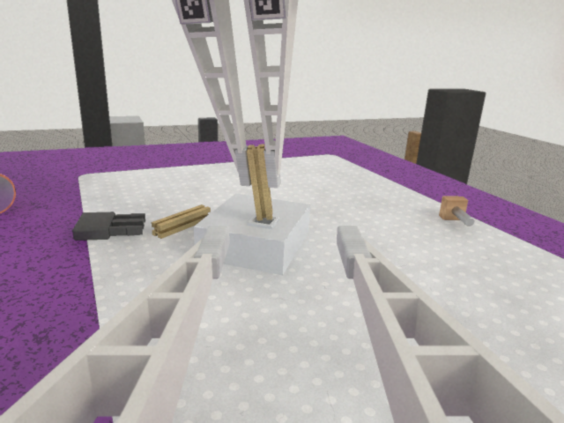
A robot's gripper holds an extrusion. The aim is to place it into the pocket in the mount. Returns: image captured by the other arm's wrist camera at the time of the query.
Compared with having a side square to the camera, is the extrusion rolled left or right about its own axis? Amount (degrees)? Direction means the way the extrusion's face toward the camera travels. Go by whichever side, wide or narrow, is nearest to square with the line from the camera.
Hard to tell from this view: probably between 31° left and 0°. A closer look or another angle would help.
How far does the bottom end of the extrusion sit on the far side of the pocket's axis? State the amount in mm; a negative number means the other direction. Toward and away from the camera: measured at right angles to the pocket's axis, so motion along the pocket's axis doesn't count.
2
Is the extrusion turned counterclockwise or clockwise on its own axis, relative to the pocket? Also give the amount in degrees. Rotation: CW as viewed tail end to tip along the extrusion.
Unclear from this view: somewhere between 10° counterclockwise and 41° counterclockwise. A closer look or another angle would help.
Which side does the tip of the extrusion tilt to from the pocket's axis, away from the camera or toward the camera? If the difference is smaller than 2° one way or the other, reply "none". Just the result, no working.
away
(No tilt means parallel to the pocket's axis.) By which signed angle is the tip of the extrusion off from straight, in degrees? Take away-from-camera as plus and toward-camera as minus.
+10°
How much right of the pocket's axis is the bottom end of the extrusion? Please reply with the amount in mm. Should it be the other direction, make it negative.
1
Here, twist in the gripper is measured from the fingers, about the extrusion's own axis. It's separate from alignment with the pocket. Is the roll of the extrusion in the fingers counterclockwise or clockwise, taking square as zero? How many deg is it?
Can't tell exactly from this view: somewhere between 4° counterclockwise and 35° counterclockwise. A closer look or another angle would help.
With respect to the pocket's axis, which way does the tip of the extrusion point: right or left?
right
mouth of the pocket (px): [263, 219]
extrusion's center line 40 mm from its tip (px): [257, 160]
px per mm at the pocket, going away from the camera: 0.6
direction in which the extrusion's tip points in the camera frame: [0.09, 0.85, 0.52]
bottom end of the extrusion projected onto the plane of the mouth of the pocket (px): [264, 218]
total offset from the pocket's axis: 2 mm
